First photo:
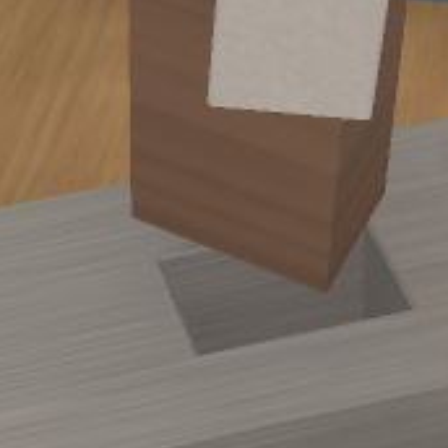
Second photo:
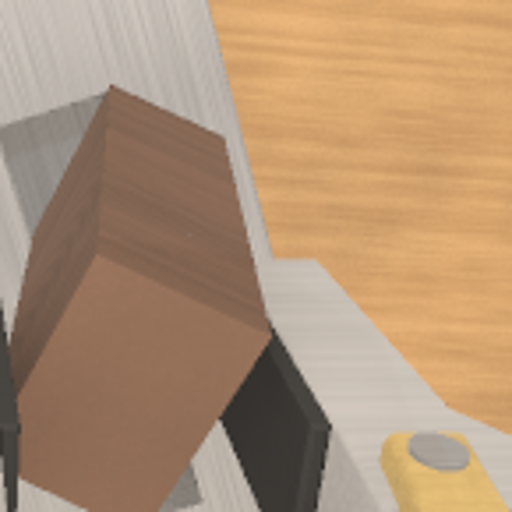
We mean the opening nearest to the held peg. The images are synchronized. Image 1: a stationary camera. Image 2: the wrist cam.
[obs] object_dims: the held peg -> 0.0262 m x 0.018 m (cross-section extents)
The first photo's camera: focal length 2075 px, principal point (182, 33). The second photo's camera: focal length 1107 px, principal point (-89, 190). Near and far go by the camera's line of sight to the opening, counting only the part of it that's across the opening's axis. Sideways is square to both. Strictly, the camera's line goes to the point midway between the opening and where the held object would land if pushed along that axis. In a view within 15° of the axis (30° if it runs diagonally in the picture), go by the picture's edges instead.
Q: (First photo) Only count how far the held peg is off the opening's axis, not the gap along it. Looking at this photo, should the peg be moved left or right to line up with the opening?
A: It should be moved right.
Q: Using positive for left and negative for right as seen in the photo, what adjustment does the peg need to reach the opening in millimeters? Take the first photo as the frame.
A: -2.7 mm
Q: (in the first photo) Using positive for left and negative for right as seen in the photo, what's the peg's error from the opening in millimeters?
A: +2.7 mm
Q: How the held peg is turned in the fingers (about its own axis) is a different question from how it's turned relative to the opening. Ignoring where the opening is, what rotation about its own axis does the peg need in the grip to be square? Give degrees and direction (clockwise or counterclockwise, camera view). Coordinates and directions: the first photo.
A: 22.9° counterclockwise
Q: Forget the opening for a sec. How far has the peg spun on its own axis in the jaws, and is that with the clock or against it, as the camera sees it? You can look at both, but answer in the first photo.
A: 22.9 degrees with the clock
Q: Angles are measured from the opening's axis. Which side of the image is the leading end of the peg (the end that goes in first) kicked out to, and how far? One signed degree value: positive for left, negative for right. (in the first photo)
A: 3.6°
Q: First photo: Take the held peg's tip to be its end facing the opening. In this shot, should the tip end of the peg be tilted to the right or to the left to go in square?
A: It should be tilted to the right.
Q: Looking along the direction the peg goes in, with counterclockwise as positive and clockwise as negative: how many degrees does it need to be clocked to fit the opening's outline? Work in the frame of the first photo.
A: 41.7°
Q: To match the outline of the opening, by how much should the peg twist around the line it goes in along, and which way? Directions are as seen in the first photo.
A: Anticlockwise, 41.7°.
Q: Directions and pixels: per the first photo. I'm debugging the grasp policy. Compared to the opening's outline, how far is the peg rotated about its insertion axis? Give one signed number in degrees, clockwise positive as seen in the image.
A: 41.7°
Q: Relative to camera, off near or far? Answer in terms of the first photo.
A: Far
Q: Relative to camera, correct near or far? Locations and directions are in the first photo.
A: Near
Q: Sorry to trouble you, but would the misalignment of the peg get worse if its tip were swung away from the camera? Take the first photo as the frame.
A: Yes
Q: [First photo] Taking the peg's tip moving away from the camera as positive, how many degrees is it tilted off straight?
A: 11.0°
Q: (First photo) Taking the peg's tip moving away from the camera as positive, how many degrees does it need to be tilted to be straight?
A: -11.0°
